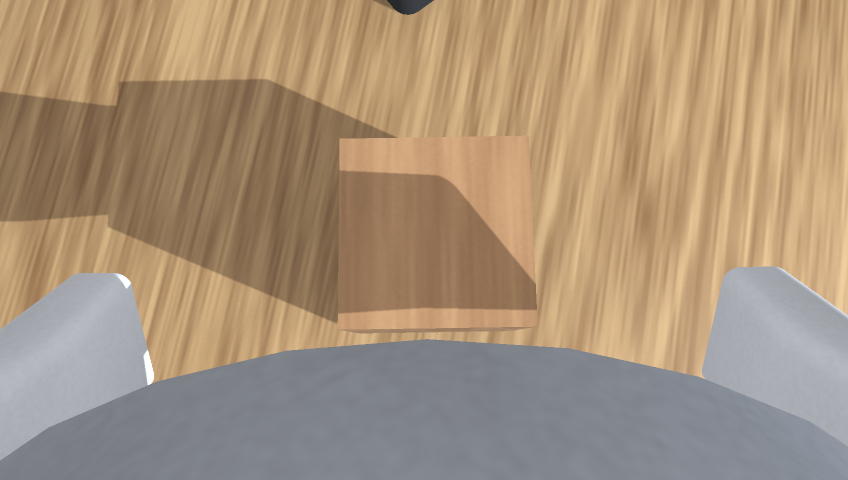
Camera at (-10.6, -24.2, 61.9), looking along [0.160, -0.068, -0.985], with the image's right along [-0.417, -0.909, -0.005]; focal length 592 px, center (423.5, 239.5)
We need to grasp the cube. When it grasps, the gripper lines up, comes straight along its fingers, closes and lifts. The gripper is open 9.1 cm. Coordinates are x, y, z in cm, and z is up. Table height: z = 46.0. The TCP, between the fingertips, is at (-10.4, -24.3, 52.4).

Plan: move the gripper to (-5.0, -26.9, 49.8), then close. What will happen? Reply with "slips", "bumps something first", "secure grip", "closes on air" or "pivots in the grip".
closes on air

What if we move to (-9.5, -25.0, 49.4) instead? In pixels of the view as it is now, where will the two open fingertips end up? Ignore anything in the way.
(224, 280) and (653, 276)

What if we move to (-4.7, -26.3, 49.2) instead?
(201, 69) and (596, 65)
